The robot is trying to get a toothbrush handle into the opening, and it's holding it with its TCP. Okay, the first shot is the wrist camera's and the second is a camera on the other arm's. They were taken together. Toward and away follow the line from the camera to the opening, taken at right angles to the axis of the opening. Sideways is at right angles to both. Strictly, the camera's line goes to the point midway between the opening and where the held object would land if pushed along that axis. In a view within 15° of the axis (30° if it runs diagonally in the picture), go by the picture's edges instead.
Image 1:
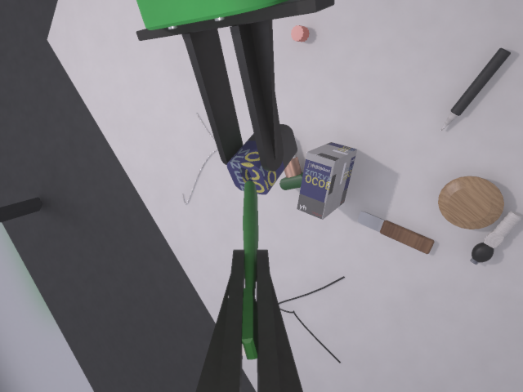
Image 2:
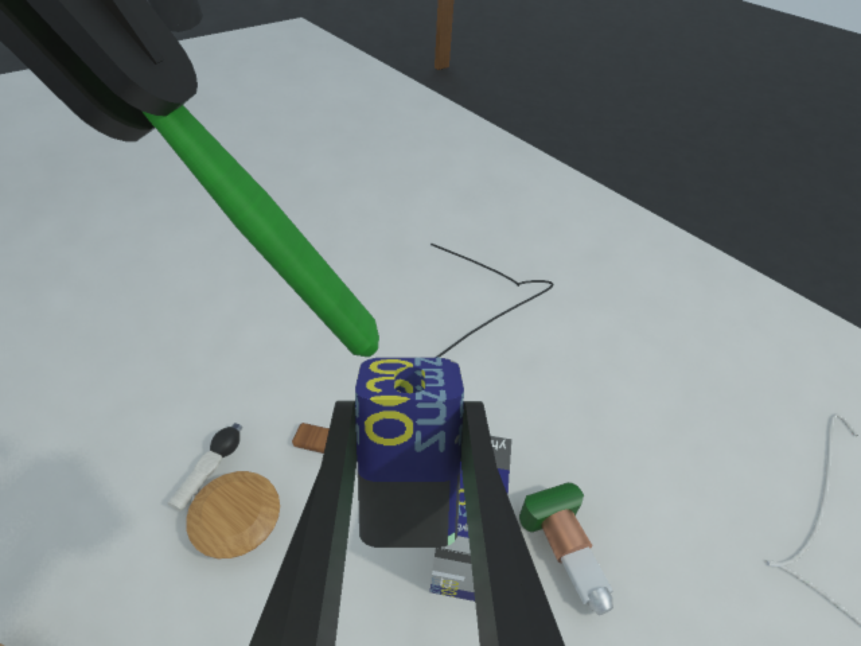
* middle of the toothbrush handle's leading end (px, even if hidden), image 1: (251, 188)
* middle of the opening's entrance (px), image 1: (246, 177)
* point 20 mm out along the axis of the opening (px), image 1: (231, 196)
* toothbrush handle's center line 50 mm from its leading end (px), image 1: (250, 232)
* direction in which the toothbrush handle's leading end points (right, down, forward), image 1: [-0.01, -0.48, 0.87]
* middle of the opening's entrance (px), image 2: (409, 379)
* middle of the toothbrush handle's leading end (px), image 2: (372, 345)
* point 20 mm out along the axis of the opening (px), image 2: (410, 312)
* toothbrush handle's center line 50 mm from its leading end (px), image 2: (245, 201)
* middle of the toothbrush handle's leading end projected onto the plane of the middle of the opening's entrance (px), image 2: (373, 379)
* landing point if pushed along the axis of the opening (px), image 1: (258, 178)

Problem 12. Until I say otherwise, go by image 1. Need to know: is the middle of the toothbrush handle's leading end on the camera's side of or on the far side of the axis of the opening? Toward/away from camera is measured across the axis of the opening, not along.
camera's side

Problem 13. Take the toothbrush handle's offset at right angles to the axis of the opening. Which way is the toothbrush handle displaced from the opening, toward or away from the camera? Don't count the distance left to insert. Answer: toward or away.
toward

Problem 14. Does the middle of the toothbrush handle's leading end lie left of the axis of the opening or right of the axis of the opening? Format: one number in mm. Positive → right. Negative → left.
7

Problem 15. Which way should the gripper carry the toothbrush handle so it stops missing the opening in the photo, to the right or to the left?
It should carry it to the left.

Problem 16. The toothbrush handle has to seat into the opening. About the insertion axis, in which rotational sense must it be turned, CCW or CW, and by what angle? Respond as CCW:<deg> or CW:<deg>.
CCW:4

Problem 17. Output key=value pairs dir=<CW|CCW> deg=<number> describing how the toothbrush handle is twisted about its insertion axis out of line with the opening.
dir=CW deg=4

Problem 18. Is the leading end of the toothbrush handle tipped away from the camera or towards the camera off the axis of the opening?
away

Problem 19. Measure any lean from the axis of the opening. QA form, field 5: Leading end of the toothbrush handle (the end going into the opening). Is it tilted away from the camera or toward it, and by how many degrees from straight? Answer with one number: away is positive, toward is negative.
34°

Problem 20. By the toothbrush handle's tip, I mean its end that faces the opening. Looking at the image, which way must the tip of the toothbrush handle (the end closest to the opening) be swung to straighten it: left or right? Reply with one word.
right

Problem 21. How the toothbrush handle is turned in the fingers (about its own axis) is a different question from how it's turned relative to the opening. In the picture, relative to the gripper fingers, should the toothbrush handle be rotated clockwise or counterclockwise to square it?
It should be rotated clockwise.

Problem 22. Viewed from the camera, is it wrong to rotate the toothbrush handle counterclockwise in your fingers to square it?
Yes
